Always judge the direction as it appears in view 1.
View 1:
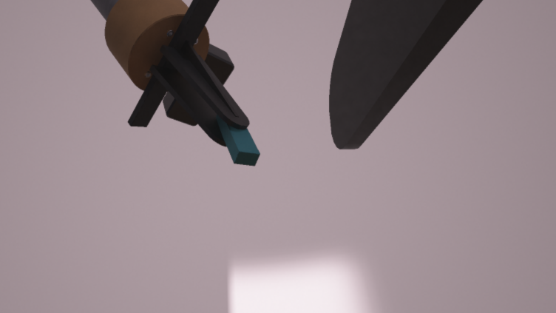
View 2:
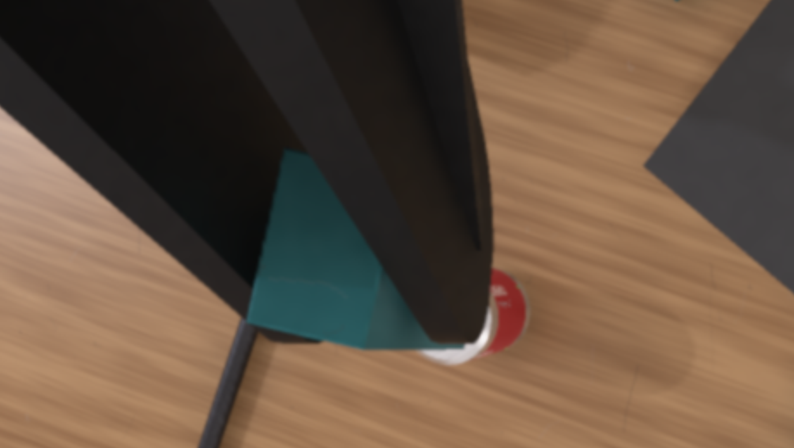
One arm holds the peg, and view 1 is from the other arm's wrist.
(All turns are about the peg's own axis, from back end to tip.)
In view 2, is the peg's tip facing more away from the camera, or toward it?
away

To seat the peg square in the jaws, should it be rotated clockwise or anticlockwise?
clockwise

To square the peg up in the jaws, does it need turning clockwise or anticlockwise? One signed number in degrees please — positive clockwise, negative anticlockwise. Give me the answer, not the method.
14
